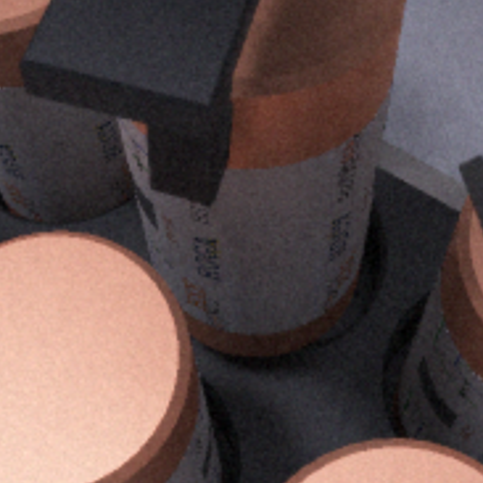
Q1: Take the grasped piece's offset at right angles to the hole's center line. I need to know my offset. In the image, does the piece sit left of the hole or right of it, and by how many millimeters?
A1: Left of it, 4 mm
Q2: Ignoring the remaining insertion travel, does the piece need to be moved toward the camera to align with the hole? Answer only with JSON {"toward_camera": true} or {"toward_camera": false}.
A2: {"toward_camera": false}
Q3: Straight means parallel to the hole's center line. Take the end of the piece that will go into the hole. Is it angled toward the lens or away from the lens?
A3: Toward the lens
